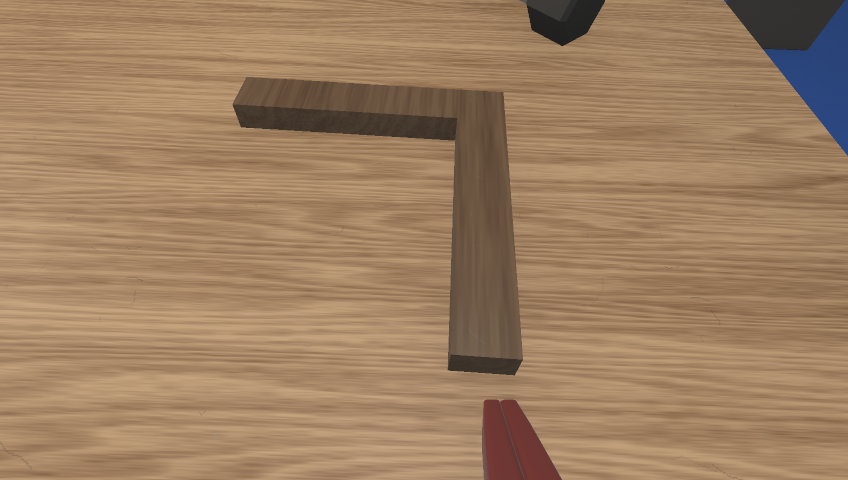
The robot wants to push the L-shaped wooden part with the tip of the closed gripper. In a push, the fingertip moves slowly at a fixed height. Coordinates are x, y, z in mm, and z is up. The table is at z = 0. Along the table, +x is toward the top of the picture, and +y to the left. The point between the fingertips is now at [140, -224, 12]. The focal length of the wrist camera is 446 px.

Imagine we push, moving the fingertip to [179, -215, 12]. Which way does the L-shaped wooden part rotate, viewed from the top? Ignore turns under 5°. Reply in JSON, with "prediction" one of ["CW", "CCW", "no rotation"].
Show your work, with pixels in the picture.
The push goes from [498, 413] to [466, 312].
In the picture, it goes mostly up.
The center of mass is at [418, 158]. Projected to the push's height, it's at [418, 153].
The push's line passes through the center of mass.
Pushing up, through the center of mass, slides it with almost no turn.
Answer: {"prediction": "no rotation"}

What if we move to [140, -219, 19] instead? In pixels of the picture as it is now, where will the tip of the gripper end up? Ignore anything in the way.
[488, 406]

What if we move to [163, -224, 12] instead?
[492, 350]
